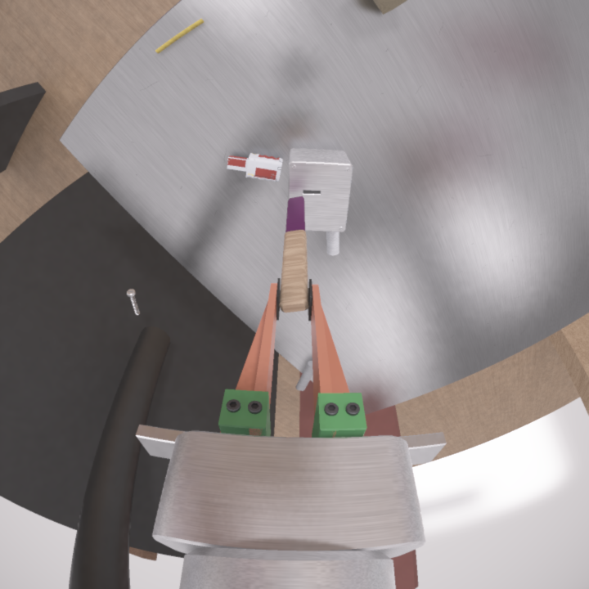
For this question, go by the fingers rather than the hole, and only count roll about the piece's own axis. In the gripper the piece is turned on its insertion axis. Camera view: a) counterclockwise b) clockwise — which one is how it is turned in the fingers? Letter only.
a
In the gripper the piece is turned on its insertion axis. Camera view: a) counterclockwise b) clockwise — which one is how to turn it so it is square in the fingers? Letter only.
b
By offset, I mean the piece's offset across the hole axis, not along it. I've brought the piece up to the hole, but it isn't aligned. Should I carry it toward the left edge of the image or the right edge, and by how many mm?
The right edge, 17 mm
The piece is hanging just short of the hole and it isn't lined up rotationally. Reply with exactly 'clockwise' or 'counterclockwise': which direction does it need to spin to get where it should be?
clockwise
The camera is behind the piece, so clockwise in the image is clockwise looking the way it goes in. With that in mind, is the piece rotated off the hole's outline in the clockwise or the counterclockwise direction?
It's rotated off in the counterclockwise direction.
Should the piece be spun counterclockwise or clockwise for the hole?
Clockwise
